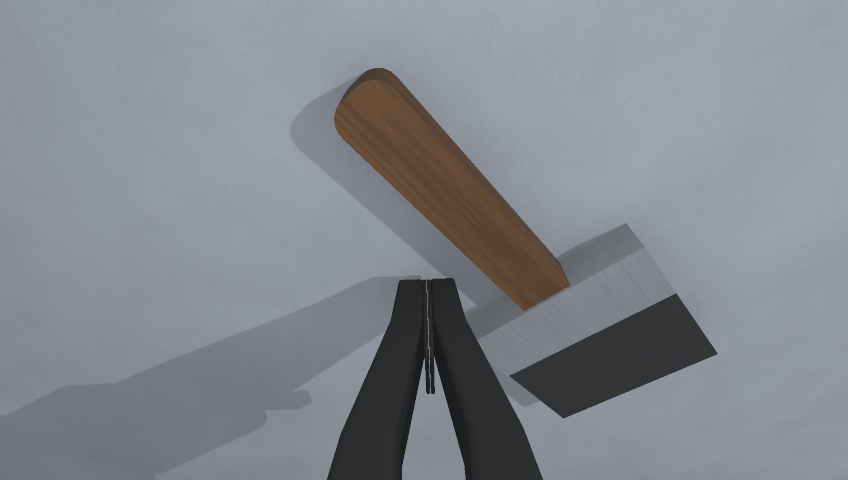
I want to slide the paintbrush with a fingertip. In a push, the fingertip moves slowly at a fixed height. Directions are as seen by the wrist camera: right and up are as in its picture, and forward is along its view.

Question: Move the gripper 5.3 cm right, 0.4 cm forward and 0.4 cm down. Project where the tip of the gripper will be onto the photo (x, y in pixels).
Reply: (574, 308)

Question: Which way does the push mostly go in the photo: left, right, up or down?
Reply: right

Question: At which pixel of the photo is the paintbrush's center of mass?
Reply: (557, 302)

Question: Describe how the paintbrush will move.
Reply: It slides along with almost no turn.

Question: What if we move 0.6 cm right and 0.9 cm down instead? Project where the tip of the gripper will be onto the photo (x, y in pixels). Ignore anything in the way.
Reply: (445, 325)
